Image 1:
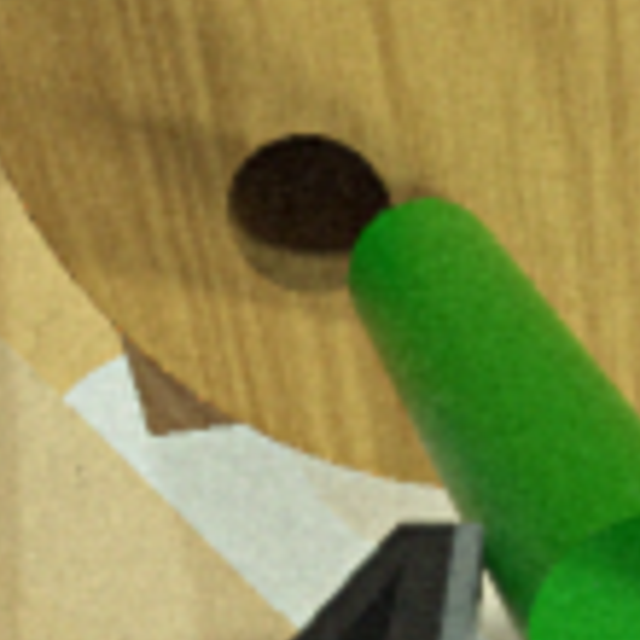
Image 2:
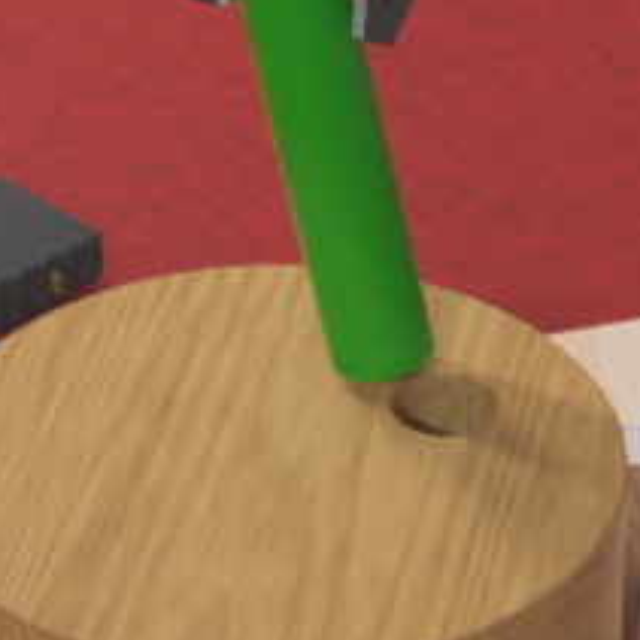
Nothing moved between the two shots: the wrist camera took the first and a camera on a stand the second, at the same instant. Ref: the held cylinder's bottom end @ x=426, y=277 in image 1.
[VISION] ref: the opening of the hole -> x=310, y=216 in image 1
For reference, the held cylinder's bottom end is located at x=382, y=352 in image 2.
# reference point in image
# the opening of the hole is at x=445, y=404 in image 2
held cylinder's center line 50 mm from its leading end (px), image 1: x=561, y=487
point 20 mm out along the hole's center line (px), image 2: x=446, y=297
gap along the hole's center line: 3.9 mm
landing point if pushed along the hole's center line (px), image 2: x=382, y=373
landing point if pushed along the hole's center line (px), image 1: x=426, y=264

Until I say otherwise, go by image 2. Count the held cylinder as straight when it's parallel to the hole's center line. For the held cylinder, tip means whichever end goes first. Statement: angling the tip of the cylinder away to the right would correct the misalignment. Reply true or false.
false

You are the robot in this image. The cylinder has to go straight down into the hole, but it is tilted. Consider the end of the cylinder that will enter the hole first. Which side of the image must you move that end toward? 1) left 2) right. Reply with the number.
1

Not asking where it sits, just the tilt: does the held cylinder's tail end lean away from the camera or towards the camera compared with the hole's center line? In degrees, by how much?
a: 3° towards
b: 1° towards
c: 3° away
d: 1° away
c

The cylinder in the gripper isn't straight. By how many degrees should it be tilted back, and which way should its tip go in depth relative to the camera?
3°, tip away from the camera

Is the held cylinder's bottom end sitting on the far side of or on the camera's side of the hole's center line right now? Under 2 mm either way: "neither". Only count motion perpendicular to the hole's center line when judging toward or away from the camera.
far side

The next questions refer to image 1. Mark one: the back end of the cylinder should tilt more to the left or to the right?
left
